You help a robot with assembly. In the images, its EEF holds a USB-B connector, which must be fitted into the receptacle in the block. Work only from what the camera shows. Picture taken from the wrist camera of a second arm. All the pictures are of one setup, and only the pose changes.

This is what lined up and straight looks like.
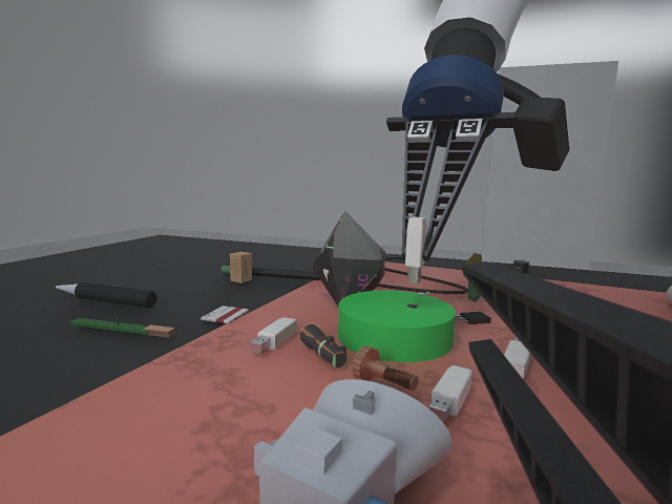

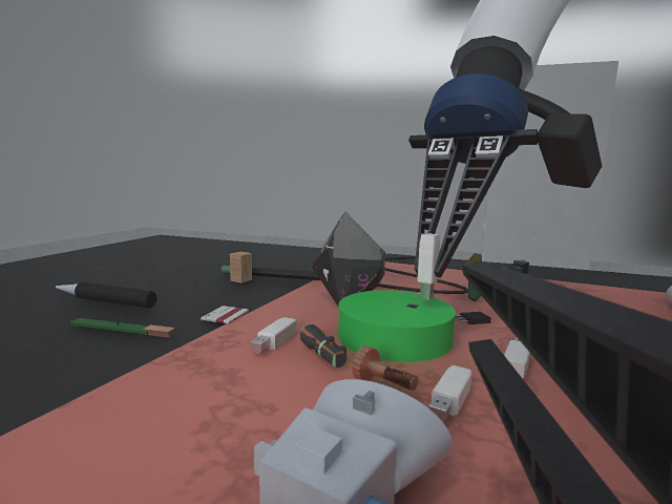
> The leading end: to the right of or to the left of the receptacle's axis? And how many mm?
right, 9 mm

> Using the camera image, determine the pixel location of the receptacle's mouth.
[412, 305]

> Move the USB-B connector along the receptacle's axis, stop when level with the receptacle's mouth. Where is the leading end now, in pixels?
[425, 306]

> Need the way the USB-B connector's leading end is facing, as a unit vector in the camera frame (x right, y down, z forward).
[-0.02, 0.99, 0.16]

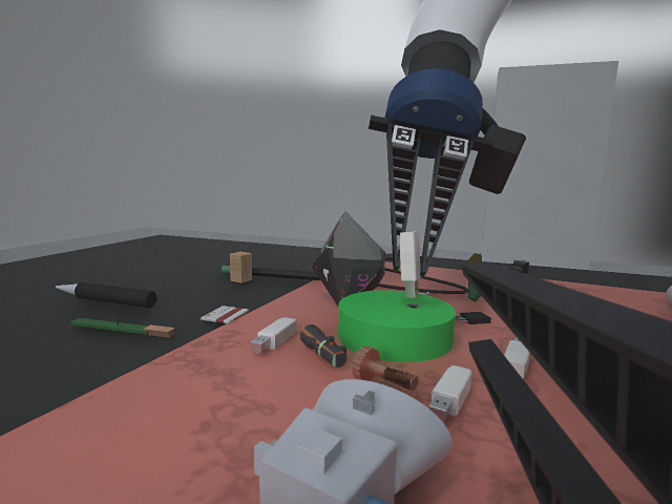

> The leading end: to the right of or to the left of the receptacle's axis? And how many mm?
left, 1 mm

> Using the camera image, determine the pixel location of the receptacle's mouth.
[412, 305]

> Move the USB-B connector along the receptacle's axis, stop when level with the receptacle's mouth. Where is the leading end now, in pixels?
[411, 307]

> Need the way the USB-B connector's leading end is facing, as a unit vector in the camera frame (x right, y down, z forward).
[0.06, 0.99, 0.08]

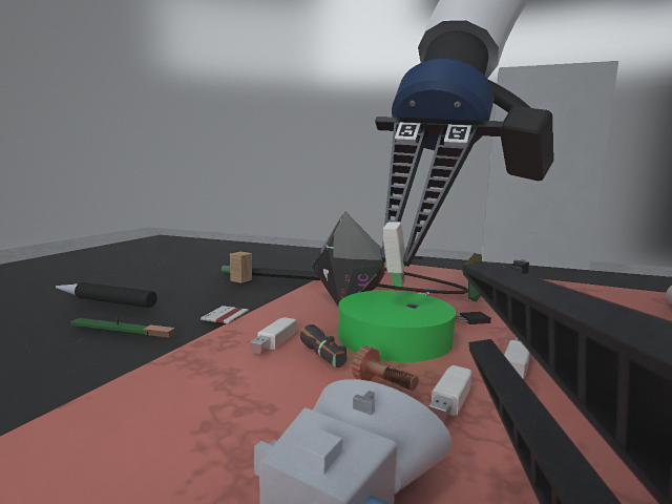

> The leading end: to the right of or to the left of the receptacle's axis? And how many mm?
left, 10 mm

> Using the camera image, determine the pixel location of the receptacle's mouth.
[412, 305]

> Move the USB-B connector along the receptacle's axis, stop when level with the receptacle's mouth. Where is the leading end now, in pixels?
[397, 303]

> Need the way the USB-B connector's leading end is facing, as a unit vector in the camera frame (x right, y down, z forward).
[0.17, 0.89, 0.43]

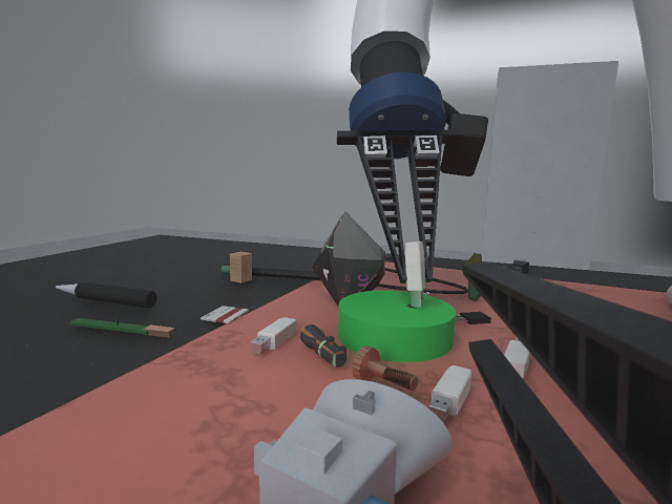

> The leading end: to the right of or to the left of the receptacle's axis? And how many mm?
right, 4 mm

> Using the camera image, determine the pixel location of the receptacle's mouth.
[412, 305]

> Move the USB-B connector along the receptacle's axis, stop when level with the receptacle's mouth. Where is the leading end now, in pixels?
[417, 307]

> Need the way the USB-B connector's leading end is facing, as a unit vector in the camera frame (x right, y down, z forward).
[0.07, 0.99, 0.08]

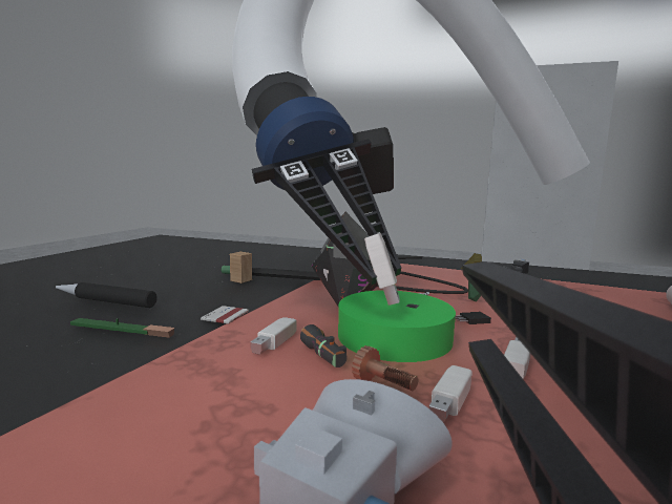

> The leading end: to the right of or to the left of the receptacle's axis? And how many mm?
left, 12 mm

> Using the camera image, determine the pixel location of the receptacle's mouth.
[412, 305]

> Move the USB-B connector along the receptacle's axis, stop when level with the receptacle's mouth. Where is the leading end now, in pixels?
[393, 319]

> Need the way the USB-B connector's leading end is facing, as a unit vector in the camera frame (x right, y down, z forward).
[0.31, 0.95, 0.02]

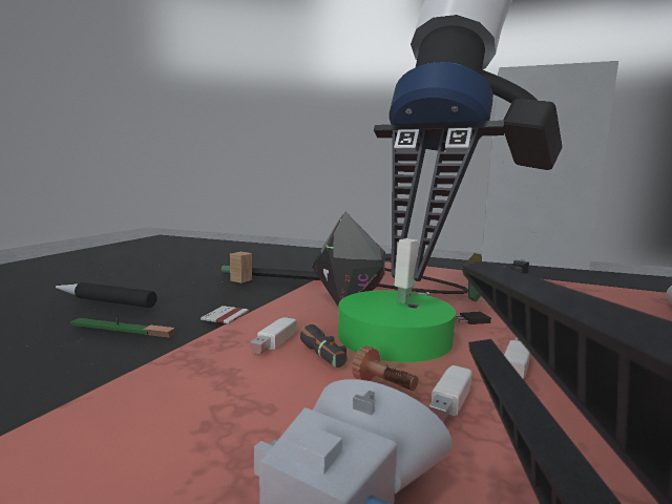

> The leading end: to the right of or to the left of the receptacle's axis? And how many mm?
left, 6 mm

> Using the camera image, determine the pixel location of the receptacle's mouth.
[412, 305]

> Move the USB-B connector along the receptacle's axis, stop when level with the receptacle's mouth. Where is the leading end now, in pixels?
[403, 304]

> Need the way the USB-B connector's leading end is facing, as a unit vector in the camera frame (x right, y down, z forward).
[-0.05, 0.98, 0.20]

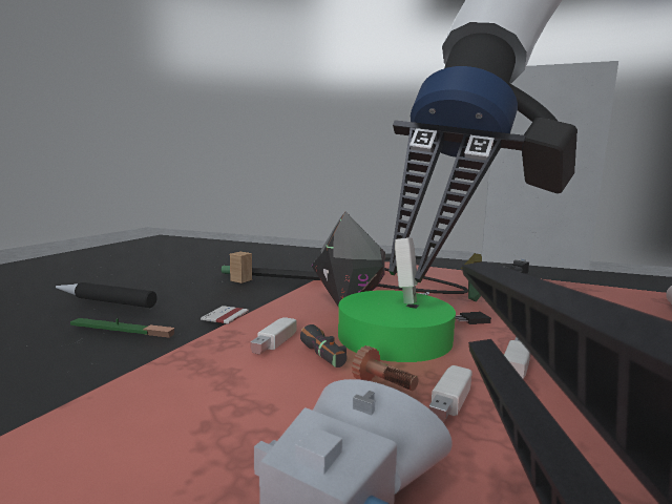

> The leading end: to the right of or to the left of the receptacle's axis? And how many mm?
left, 2 mm

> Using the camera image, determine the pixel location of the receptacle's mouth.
[412, 305]

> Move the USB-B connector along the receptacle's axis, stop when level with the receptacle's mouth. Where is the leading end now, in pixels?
[410, 308]

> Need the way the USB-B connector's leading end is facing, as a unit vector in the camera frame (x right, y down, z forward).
[0.11, 0.99, 0.04]
